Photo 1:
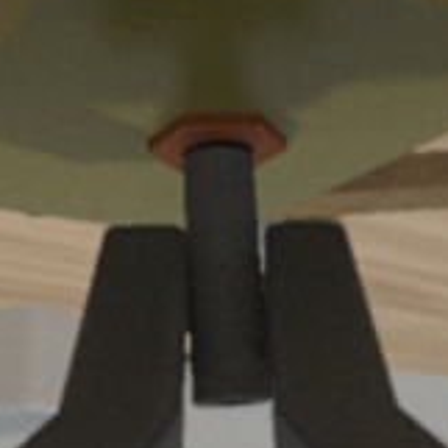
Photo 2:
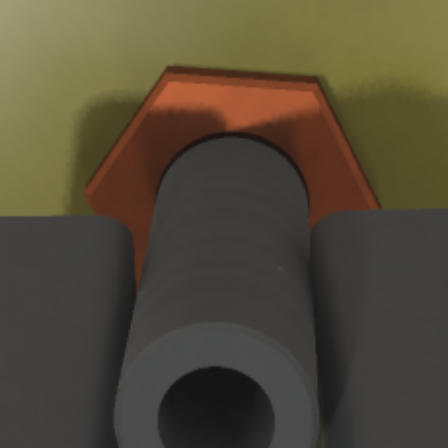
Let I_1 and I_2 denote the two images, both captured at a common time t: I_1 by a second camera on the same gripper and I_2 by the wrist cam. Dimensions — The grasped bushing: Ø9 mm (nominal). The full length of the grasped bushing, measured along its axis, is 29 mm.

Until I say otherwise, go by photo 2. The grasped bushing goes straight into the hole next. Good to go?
Yes. It's lined up and straight, so slide it straight in.
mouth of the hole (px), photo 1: (217, 153)
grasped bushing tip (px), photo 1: (218, 161)
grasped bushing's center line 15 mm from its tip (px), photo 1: (224, 278)
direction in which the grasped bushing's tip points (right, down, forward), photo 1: [-0.05, -0.90, 0.43]
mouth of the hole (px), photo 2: (232, 206)
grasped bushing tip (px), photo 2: (232, 211)
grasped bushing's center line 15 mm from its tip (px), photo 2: (225, 303)
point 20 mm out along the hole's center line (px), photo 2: (221, 334)
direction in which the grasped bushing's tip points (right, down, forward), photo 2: [0.04, -0.18, 0.98]
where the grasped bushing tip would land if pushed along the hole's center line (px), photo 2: (232, 205)
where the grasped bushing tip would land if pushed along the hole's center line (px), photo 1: (217, 153)
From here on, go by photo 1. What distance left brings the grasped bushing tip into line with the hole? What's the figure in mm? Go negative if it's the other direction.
0
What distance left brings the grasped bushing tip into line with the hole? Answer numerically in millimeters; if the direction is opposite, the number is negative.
0
